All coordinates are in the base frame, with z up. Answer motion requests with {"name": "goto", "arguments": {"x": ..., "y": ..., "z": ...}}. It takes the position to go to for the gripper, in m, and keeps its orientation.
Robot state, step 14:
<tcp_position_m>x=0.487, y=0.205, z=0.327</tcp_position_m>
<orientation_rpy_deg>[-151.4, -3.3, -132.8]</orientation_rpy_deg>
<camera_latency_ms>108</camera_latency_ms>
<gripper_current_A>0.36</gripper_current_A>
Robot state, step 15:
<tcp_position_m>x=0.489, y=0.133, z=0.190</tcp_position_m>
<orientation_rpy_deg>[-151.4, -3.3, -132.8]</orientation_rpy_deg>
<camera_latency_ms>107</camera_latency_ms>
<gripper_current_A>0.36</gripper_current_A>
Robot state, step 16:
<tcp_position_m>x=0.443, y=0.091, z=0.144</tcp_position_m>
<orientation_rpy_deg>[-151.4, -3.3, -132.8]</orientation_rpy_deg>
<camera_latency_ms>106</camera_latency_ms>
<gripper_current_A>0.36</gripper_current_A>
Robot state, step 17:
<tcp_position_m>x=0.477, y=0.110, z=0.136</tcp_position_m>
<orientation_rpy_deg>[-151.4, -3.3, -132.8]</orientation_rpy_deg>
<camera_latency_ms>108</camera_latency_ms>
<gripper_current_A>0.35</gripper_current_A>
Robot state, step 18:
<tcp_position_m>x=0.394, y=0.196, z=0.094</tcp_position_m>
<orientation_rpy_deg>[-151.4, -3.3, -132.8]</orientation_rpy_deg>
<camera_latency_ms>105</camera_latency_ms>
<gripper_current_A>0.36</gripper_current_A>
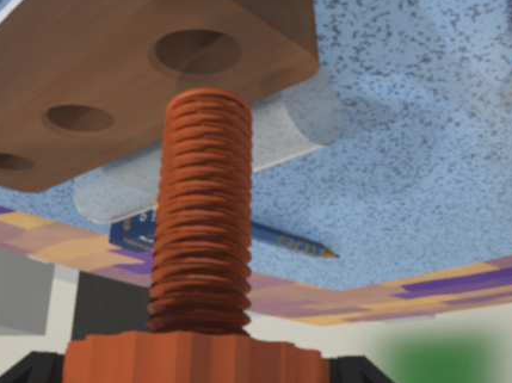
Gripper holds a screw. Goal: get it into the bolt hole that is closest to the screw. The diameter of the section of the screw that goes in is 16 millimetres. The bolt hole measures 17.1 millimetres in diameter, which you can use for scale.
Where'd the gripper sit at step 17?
x=0.477, y=0.110, z=0.136
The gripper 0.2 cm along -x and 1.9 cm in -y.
{"name": "goto", "arguments": {"x": 0.392, "y": 0.177, "z": 0.094}}
